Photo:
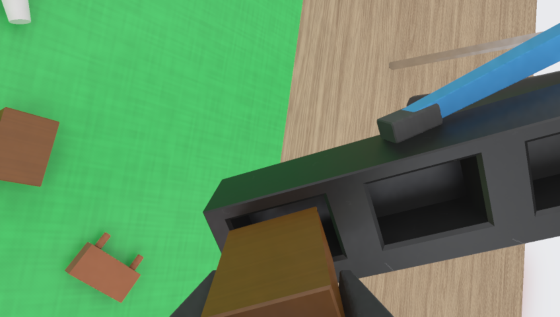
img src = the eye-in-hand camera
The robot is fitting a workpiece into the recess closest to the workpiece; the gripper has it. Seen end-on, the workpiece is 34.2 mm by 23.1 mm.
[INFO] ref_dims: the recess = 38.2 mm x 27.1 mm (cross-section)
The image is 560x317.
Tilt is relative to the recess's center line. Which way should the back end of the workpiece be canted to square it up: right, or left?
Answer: It should be canted left.

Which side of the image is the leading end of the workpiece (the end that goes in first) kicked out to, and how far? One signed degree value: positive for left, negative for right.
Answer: 3.8°

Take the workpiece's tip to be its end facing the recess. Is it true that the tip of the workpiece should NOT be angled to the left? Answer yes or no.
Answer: yes

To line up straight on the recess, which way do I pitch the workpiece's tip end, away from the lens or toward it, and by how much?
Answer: Toward the lens, 5.7°

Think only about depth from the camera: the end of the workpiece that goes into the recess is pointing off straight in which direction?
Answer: Away from the camera

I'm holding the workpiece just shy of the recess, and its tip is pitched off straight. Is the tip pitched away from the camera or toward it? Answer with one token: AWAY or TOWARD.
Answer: AWAY

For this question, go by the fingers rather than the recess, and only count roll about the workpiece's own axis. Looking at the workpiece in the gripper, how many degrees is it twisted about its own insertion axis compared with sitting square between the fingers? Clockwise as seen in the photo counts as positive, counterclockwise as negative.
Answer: -17.4°

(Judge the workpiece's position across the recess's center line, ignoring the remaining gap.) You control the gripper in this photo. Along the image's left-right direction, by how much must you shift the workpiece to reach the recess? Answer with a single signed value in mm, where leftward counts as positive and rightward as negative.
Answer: -1.6 mm

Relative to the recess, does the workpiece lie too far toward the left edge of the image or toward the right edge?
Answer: It lies too far toward the left edge.
